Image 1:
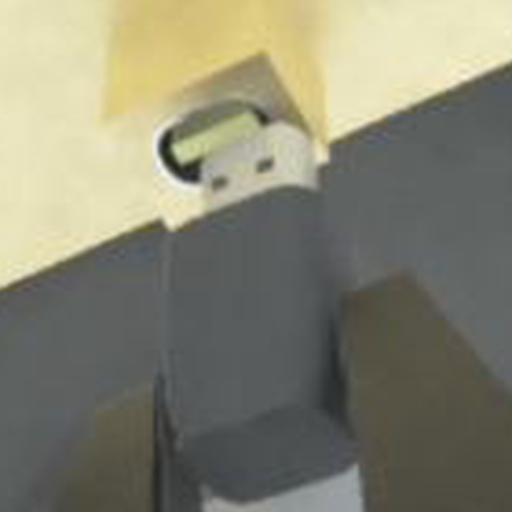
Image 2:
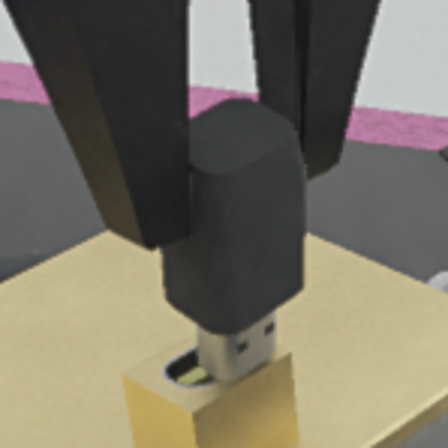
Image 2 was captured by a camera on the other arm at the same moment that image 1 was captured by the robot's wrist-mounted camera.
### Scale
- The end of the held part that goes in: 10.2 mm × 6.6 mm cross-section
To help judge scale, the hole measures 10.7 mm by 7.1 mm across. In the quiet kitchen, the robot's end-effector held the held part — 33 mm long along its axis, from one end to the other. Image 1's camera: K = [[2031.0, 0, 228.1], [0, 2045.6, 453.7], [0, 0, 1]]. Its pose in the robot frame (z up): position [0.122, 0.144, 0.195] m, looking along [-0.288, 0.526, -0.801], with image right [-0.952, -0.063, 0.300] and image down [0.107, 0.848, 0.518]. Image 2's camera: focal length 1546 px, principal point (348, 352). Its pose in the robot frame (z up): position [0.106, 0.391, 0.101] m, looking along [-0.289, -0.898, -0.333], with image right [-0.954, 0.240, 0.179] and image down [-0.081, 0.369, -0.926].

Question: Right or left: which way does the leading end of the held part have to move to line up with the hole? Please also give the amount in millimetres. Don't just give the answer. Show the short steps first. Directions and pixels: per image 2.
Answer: Leading end at (238, 353), hole at (206, 362)
Gap along the axis ≈ 0.9 mm
Pushed straight in, it lands at (238, 359)
Its miss has a component of 31.9 px right
Scale that way ≈ 8.15 px/mm
Offset = 31.9 / 8.15 = 3.9 mm
So: Left, 3.9 mm
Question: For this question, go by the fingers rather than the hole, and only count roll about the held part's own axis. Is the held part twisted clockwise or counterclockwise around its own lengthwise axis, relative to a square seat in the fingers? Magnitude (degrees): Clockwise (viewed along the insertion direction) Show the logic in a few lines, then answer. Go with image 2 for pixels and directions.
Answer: Across its leading end, its midline runs from (207, 374) to (267, 333)
Square in the fingers, that would run from (207, 374) to (268, 333)
So it's rolled about 1° counterclockwise
So: Counterclockwise, 1°
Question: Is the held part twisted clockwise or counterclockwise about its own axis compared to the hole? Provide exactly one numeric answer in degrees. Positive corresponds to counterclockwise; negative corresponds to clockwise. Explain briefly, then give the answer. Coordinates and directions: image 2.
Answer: Across its leading end, its midline runs from (207, 374) to (267, 333)
Matched to the hole, that would run from (207, 374) to (267, 333)
So it's rolled about 0°
So: 0
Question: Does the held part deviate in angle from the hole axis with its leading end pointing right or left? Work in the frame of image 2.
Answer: Left
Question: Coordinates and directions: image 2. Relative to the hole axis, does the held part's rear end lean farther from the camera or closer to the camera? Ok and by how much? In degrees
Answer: Closer, 11°
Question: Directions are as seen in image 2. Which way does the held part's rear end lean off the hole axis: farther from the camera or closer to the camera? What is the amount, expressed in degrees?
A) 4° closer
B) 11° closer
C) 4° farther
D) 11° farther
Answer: B
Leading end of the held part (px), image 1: (257, 157)
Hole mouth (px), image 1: (215, 142)
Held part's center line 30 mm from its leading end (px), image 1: (268, 423)
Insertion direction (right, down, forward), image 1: [0.00, -0.68, 0.74]
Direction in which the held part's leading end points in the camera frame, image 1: [-0.02, -0.80, 0.60]
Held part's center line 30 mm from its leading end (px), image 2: (229, 158)
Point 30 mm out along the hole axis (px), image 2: (178, 143)
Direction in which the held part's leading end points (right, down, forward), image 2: [-0.02, 0.72, 0.70]
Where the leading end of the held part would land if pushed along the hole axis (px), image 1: (257, 152)
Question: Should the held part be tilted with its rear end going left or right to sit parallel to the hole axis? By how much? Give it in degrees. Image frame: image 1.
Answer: Left, 1°
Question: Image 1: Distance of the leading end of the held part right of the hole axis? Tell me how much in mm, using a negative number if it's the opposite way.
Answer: 3.8
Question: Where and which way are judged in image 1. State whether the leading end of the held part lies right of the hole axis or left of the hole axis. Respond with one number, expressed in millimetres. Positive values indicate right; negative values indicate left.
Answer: 3.8
